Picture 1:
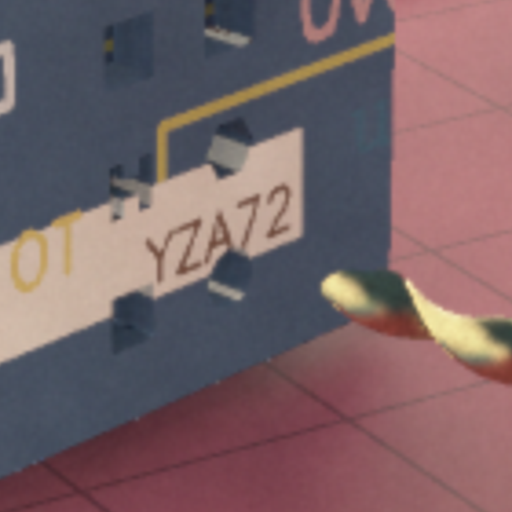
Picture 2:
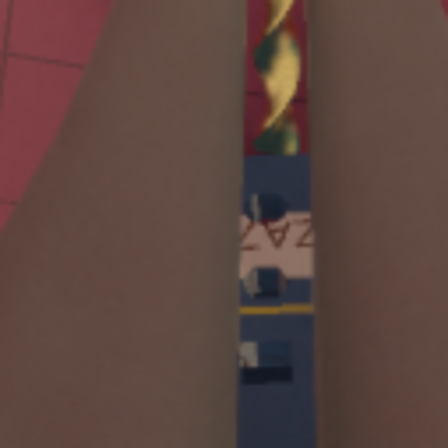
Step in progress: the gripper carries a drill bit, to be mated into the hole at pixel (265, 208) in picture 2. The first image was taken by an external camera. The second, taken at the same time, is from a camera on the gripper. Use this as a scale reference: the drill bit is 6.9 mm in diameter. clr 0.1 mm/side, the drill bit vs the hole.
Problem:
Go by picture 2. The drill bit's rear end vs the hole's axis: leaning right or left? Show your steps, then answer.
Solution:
Leading end at (276, 147)
20 mm back along its center line: (276, 44)
If it were straight, that would be at (267, 43)
The difference has a component of 8.8 px right
At about 7.29 px/mm, that's 8.8 / 7.29 = 1.2 mm
Its rear end leans asin(1.2 / 20) = 3° that way, so its leading end points left
So: right
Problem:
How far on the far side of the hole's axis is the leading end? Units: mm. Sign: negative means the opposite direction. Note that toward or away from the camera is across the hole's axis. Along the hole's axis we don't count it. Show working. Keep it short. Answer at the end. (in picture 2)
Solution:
Picture 2: leading end at (276, 147), hole at (265, 208)
Picture 1: leading end at (343, 283), hole at (230, 277)
Let g be the gap along the axis, d the offset away from picture 2's camera, and s the offset to the right in picture 2
s ≈ 2.5 mm
In picture 2 it looks 8.8 mm out along the axis: 0.69 g + 0.73 d - 0.01 s = 8.8
In picture 1 it looks -3.8 mm across the axis (down is positive): 0.82 d + 0.58 s = -3.8
Solving: g = 19.6 mm, d = -6.4 mm
So: -6.4
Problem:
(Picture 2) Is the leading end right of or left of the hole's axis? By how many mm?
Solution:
right, 2.5 mm
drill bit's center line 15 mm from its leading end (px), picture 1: (442, 325)
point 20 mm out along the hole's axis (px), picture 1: (363, 329)
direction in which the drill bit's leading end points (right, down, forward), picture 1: [-0.69, -0.35, 0.63]
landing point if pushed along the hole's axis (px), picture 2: (284, 236)
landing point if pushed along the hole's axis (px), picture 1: (212, 233)
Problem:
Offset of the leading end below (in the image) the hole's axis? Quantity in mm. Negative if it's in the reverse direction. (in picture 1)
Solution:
-3.8
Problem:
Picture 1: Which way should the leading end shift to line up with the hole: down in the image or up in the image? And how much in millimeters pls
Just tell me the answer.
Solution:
down, 3.8 mm
